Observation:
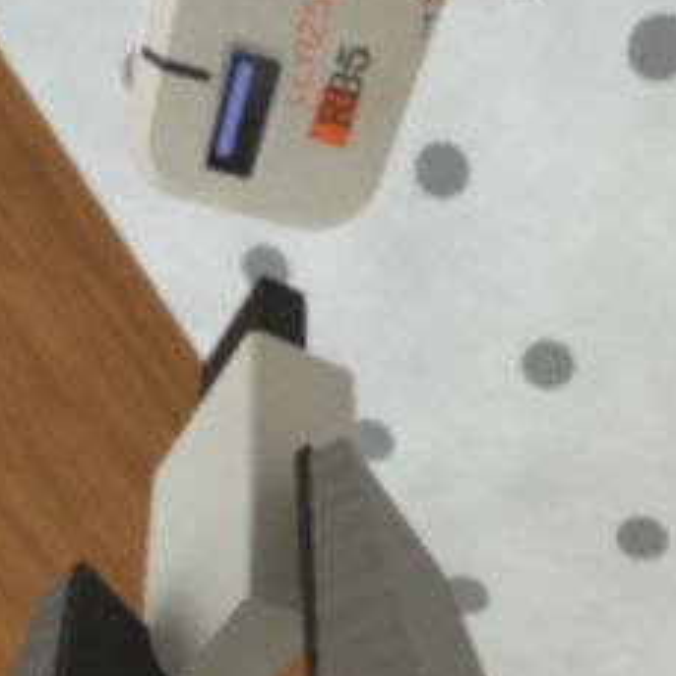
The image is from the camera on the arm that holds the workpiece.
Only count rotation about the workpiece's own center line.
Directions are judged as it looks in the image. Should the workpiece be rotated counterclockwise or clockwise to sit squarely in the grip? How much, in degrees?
Clockwise, 30.2°
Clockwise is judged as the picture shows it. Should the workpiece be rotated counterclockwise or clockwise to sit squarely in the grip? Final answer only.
Clockwise
